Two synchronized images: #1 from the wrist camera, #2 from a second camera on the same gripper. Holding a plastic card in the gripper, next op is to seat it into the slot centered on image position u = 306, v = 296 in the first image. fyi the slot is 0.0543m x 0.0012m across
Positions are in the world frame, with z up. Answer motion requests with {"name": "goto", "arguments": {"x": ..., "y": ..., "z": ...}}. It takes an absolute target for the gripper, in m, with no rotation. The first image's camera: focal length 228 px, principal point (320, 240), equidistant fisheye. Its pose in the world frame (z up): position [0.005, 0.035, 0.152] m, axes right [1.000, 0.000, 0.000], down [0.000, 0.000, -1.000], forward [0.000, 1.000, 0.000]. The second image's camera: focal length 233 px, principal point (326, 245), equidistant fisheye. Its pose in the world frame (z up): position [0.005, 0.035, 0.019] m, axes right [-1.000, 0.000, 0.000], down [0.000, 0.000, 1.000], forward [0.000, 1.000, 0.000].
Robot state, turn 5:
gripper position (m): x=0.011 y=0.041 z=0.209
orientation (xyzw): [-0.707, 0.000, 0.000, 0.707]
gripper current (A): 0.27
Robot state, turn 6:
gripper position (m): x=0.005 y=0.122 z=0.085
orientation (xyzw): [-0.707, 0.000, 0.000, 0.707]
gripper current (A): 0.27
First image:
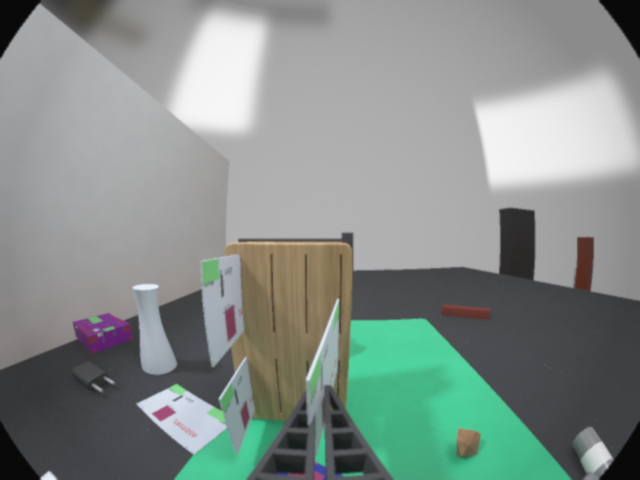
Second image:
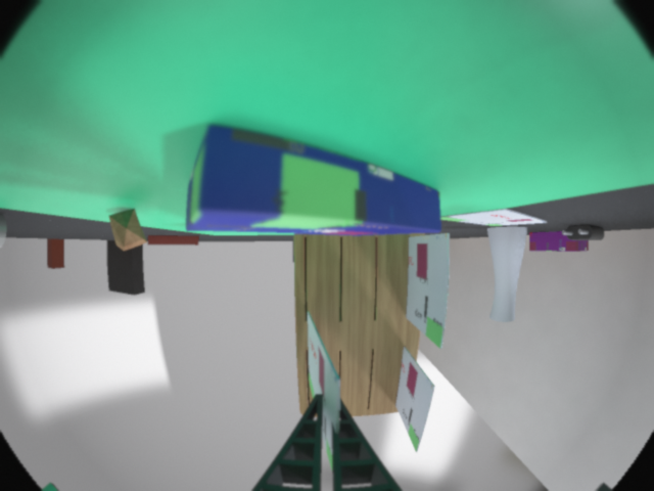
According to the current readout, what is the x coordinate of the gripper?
0.005 m

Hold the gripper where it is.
{"name": "goto", "arguments": {"x": 0.005, "y": 0.122, "z": 0.085}}
